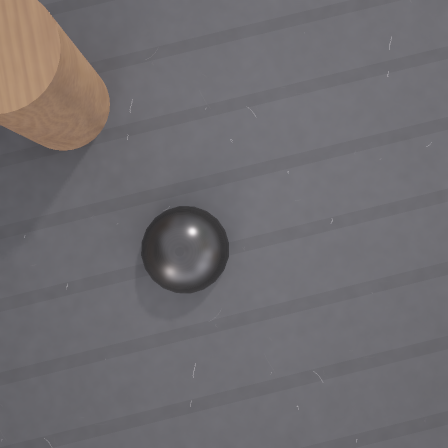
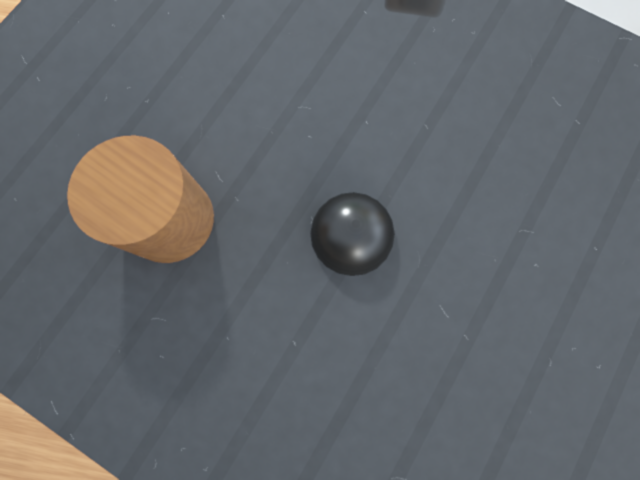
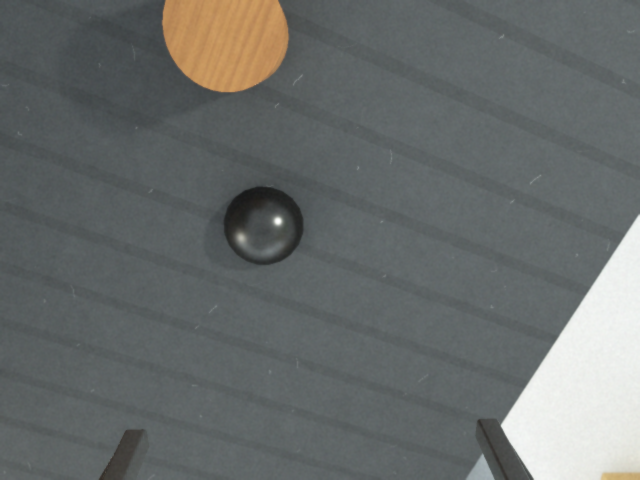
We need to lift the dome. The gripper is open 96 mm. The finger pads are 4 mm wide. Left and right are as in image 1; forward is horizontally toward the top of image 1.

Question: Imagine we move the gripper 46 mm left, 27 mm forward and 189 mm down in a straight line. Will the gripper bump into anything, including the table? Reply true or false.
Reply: false
